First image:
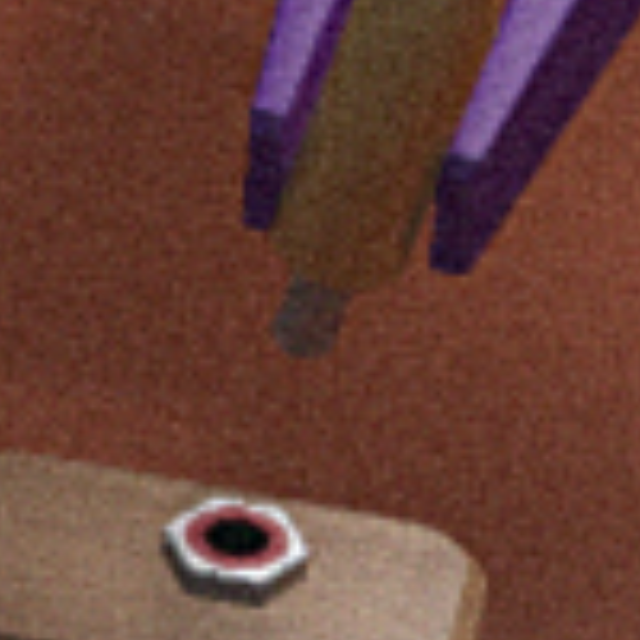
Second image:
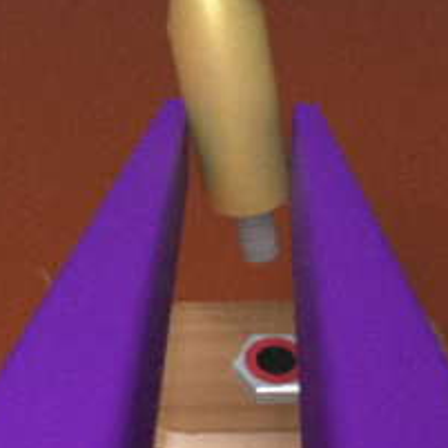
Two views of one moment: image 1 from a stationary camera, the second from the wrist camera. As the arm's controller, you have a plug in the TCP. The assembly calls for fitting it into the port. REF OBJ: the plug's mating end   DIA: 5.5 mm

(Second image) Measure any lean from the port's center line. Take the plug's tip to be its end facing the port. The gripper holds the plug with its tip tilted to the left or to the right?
The tip is tilted to the right.

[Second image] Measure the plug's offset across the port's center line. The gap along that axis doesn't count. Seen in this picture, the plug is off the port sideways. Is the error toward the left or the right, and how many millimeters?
Toward the left, 3.0 mm

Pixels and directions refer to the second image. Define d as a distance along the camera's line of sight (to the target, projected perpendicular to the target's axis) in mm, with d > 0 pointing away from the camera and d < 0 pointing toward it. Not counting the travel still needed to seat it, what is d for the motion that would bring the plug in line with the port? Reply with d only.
1.2

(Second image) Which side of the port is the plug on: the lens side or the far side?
the lens side

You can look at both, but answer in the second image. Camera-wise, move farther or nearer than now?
Farther
